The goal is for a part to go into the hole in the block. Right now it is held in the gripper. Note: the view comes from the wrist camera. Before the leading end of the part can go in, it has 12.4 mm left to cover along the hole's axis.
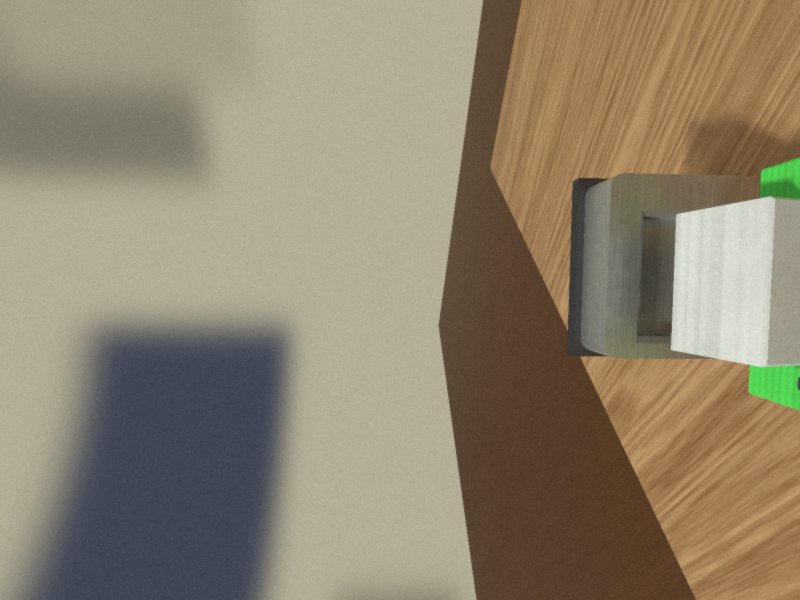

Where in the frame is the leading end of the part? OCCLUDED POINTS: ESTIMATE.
(726, 283)

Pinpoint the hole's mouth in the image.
(703, 277)

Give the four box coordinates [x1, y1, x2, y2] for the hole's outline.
[642, 215, 764, 337]

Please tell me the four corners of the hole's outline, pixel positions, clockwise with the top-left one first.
(647, 215), (764, 217), (757, 337), (642, 337)

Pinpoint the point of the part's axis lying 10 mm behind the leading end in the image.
(762, 283)

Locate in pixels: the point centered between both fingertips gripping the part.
(767, 283)

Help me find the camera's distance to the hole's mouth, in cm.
16.5 cm

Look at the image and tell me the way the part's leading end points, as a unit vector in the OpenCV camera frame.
[-0.21, -0.04, 0.98]

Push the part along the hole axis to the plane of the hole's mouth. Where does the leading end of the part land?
(694, 283)

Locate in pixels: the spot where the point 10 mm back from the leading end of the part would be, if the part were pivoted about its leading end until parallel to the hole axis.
(757, 283)

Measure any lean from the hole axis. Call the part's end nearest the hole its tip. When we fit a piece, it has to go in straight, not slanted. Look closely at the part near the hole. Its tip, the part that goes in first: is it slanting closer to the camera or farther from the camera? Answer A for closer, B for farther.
A

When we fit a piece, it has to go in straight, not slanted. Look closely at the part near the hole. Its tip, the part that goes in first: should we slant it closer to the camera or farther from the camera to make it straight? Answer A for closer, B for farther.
B

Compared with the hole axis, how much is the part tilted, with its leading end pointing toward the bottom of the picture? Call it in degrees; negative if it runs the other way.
0

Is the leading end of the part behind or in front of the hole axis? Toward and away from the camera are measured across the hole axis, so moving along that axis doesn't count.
In front

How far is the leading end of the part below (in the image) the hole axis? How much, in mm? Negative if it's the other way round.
+1.8

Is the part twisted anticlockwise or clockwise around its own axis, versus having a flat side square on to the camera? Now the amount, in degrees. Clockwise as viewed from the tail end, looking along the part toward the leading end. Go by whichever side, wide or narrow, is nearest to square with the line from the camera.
1 deg clockwise
